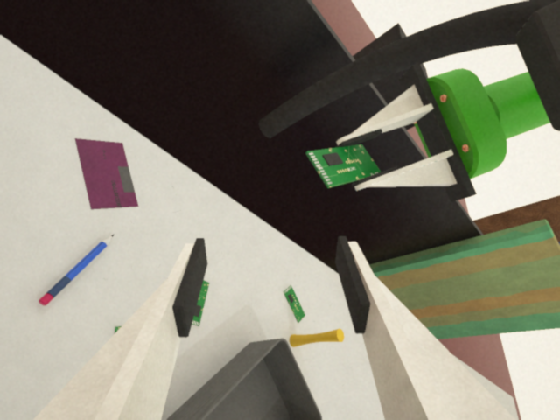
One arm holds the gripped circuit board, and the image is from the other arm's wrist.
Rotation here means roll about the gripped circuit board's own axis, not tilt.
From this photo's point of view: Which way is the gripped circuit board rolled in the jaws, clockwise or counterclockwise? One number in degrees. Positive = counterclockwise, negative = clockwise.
+13.0
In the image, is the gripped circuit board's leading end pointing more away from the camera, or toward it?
Toward
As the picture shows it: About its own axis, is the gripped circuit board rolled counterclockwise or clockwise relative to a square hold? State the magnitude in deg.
Counterclockwise, 13.0°
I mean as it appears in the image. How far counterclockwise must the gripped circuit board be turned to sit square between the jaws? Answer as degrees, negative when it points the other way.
-13.0
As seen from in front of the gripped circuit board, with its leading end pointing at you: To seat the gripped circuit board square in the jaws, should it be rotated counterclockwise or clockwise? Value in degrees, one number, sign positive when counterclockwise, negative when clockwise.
-13.0
